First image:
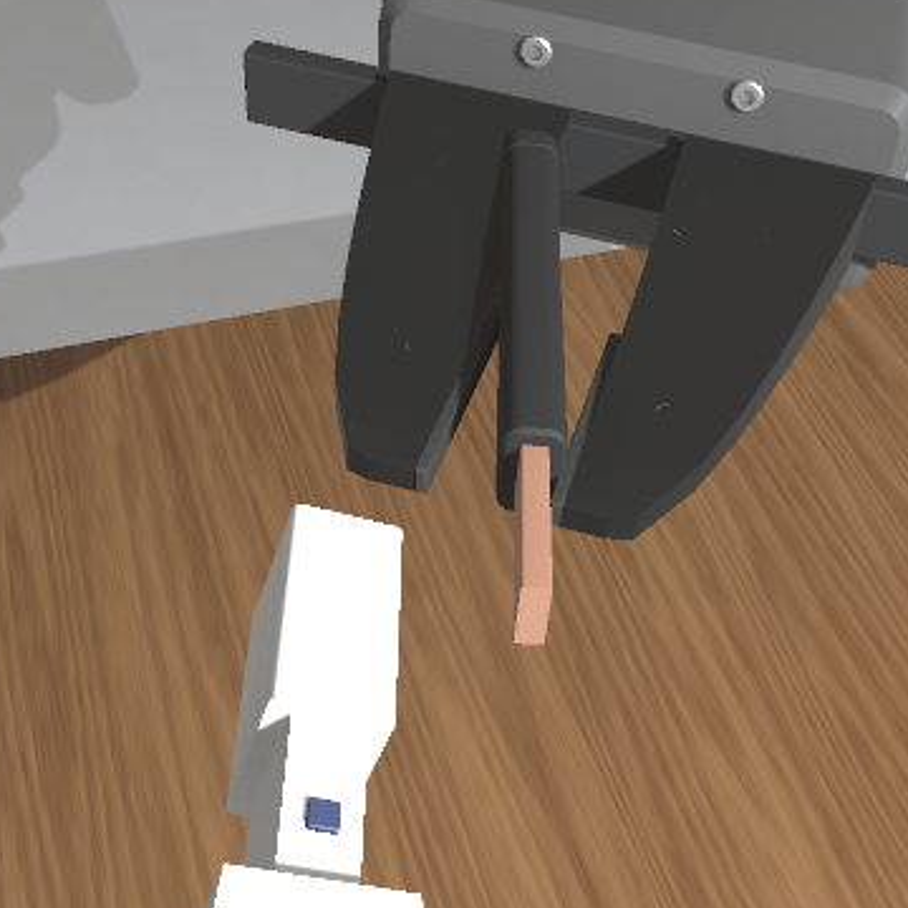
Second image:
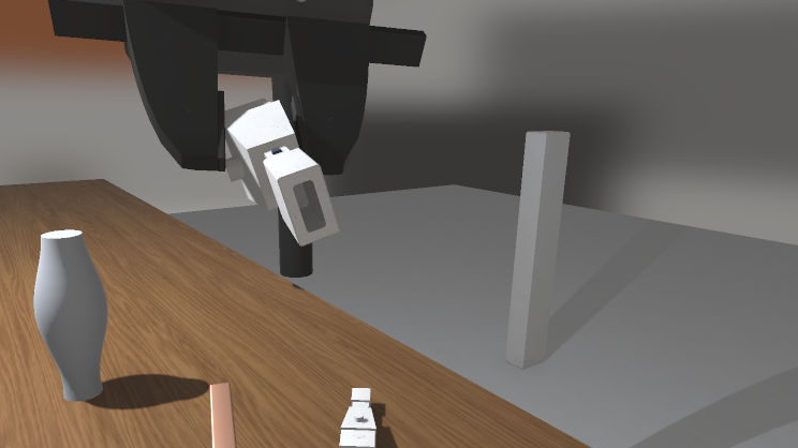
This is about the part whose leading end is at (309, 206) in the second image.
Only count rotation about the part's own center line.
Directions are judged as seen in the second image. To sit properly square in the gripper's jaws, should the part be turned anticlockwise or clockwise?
clockwise

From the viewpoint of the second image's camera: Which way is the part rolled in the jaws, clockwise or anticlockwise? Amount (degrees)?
anticlockwise, 21°

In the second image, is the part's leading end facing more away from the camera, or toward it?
toward
